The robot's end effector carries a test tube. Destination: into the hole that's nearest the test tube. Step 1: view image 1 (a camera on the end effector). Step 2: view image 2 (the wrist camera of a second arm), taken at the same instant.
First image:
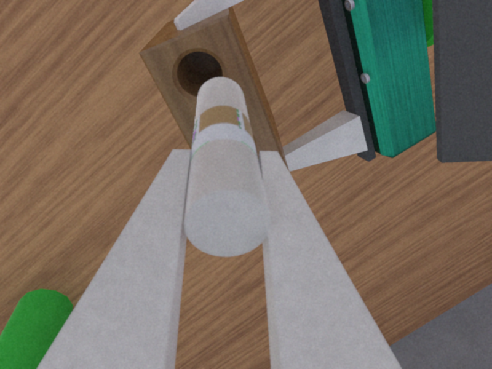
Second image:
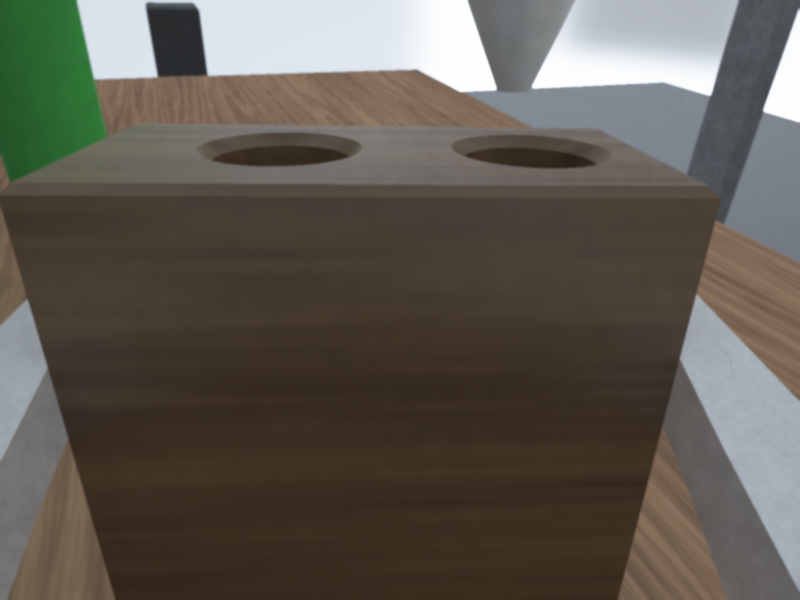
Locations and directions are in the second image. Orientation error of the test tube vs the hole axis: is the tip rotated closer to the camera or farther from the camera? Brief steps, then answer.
If it were straight, the test tube would be seen about 84° from end-on
It's seen about 82° from end-on
Its back end leans 84 - 82 = 2° closer to the camera, so its tip points farther from the camera
So: Farther
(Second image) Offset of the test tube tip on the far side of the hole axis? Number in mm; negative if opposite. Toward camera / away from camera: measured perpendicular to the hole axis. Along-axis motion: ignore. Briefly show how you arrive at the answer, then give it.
The second image: tip at (513, 90), hole at (530, 149)
The first image: tip at (220, 87), hole at (199, 76)
Let g be the gap along the axis, d the offset away from the second image's camera, and s the offset to the right in the second image
s ≈ -2.7 mm
In the second image it looks 6.4 mm out along the axis: 0.98 g + 0.2 d = 6.4
In the first image it looks 7.9 mm across the axis (right is positive): -0.91 d - 0.41 s = 7.9
Solving: g = 8.1 mm, d = -7.5 mm
So: -7.5
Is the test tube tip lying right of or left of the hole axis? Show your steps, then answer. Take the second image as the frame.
Tip at (513, 90), hole at (530, 149)
Gap along the axis ≈ 8.0 mm
Pushed straight in, it lands at (506, 160)
Its miss has a component of 22.0 px left
Scale that way ≈ 8.2 px/mm
Offset = 22.0 / 8.2 = 2.7 mm
So: Left
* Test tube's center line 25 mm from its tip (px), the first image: (221, 113)
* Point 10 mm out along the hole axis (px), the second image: (539, 66)
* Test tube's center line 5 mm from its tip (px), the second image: (517, 41)
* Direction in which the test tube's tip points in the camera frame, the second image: [0.00, 0.89, 0.46]
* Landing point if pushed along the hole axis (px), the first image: (220, 80)
